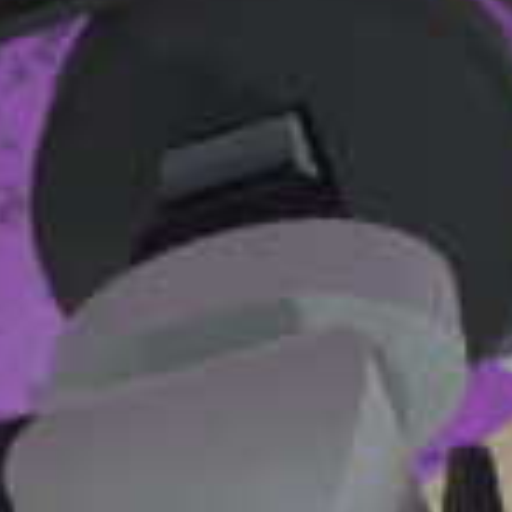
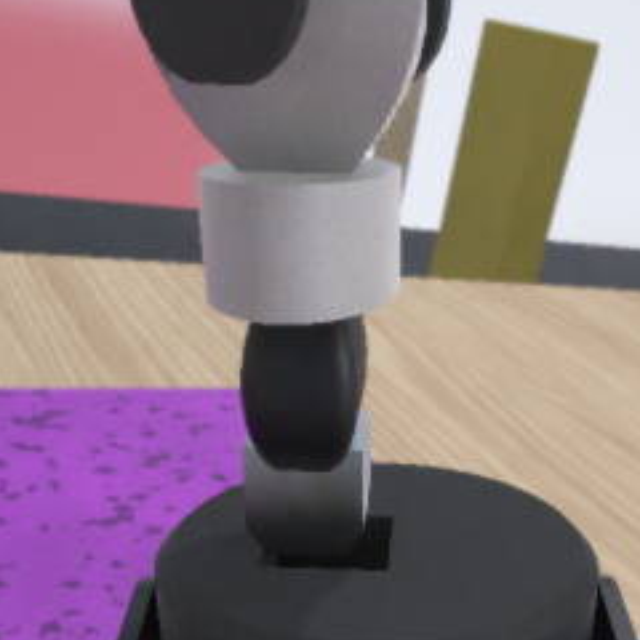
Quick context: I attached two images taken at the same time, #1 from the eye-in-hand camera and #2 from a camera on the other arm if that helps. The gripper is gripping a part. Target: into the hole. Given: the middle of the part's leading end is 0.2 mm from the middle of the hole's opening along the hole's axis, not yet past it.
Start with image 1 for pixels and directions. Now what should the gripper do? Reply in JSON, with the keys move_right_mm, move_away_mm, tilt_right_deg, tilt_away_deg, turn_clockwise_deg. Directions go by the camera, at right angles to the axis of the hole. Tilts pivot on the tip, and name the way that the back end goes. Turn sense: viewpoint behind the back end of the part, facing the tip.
{"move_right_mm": 0.8, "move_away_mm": 2.1, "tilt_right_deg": 0, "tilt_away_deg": 0, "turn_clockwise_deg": 0}

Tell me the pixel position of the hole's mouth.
(258, 188)

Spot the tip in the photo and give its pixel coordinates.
(252, 172)

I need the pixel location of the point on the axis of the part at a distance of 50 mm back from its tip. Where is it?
(245, 449)

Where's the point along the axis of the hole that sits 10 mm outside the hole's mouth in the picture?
(258, 233)

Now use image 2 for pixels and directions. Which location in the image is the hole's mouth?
(328, 540)

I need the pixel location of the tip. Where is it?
(312, 537)

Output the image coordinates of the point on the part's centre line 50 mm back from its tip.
(301, 121)

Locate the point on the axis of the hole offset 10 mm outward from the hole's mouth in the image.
(327, 469)

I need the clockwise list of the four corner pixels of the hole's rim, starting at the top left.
(276, 513), (393, 516), (387, 570), (256, 566)

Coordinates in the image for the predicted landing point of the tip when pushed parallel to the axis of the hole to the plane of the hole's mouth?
(312, 539)

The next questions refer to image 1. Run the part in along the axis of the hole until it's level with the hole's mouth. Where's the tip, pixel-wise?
(252, 171)
